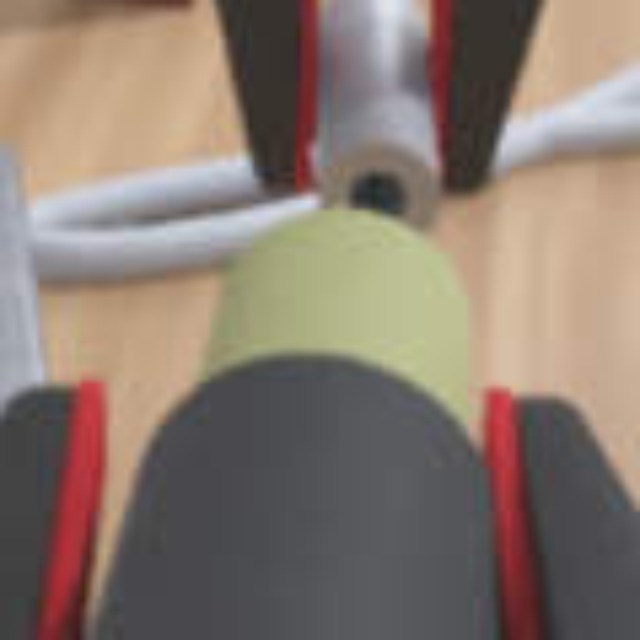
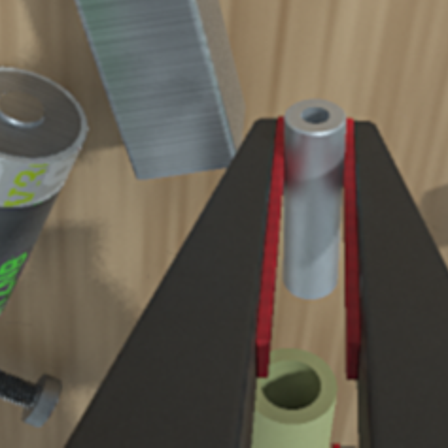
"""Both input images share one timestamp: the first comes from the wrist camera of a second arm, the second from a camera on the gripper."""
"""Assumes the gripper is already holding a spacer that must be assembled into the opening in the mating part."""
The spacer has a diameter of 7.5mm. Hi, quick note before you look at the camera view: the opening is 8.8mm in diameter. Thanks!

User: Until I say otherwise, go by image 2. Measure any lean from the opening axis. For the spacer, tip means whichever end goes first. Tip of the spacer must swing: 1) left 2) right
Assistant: 1

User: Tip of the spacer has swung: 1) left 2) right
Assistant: 2

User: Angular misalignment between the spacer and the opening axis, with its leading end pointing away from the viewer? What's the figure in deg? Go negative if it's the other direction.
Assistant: 4

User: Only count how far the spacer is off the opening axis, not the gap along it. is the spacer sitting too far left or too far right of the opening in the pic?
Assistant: too far right
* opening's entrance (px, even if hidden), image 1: [342, 326]
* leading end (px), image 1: [378, 198]
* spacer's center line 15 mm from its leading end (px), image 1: [374, 97]
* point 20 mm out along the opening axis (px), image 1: [363, 181]
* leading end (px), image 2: [310, 278]
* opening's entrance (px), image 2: [291, 384]
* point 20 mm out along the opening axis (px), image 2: [303, 277]
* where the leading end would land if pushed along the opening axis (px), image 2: [297, 380]
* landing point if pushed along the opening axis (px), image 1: [359, 341]

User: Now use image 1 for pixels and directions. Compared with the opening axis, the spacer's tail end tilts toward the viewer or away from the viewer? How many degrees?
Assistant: 3° toward

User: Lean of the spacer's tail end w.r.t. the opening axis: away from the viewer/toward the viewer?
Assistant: toward
